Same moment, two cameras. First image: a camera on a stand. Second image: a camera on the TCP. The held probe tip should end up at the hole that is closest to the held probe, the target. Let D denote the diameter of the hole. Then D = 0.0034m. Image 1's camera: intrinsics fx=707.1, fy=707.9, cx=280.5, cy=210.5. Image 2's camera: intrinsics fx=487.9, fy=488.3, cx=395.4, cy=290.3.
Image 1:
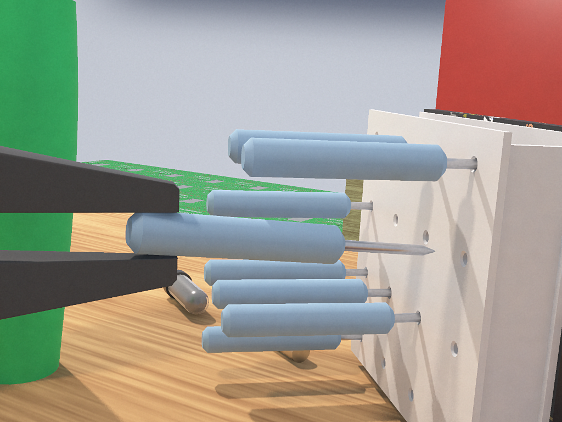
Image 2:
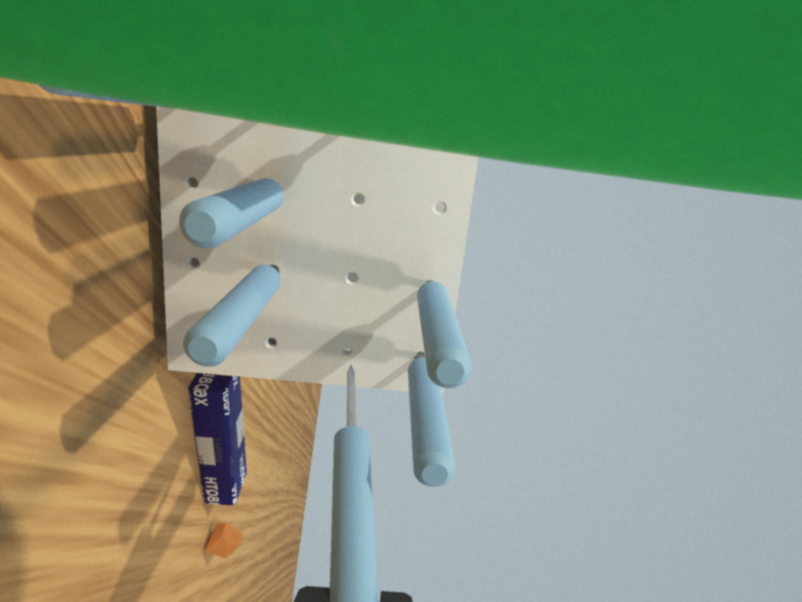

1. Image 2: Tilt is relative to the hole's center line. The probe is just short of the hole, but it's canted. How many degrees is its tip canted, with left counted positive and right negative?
+7°
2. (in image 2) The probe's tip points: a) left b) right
a
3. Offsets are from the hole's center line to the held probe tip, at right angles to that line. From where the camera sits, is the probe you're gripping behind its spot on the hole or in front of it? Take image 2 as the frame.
Behind
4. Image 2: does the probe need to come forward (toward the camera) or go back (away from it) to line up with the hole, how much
forward, 0.8 mm
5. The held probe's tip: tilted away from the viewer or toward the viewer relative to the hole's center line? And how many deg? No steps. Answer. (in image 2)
Toward, 12°
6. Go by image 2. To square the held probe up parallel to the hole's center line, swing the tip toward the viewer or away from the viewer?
Away
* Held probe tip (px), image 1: [434, 251]
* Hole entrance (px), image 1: [463, 258]
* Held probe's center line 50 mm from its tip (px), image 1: [277, 240]
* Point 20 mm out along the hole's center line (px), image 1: [398, 258]
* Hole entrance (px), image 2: [346, 349]
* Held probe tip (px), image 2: [350, 365]
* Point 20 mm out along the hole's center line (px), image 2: [340, 375]
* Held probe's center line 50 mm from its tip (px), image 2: [352, 486]
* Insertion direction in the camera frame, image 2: [0.00, -0.30, 0.95]
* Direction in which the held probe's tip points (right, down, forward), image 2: [-0.09, -0.51, 0.86]
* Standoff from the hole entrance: 9.7 mm
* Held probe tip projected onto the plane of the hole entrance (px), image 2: [353, 353]
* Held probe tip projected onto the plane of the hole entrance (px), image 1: [466, 251]
